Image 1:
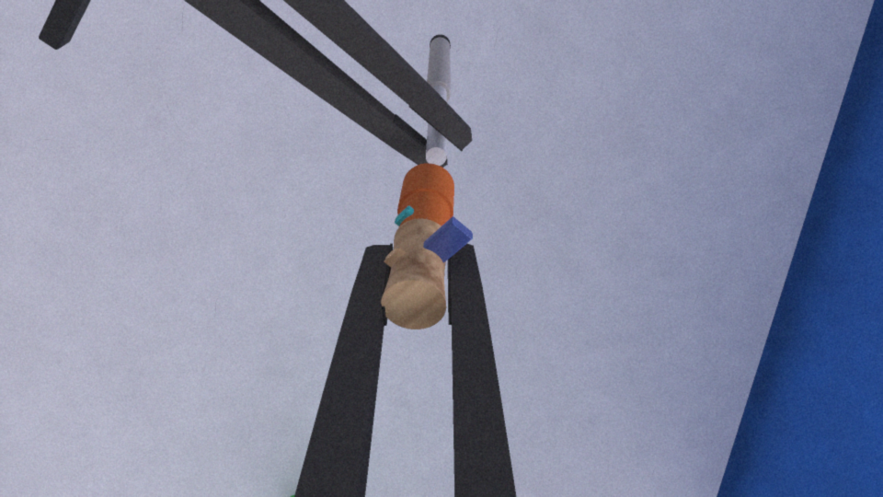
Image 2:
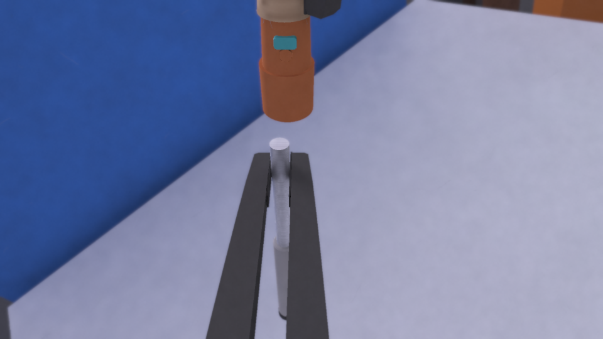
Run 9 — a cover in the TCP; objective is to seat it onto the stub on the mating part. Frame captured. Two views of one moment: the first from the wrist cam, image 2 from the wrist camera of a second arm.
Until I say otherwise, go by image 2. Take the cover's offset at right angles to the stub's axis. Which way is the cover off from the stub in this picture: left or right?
right

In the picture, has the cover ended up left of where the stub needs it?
No

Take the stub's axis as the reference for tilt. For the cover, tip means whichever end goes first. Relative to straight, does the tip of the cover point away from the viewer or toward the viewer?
away

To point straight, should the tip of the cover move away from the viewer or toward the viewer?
toward

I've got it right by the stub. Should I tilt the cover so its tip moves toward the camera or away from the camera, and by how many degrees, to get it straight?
Tip toward the camera, 3°
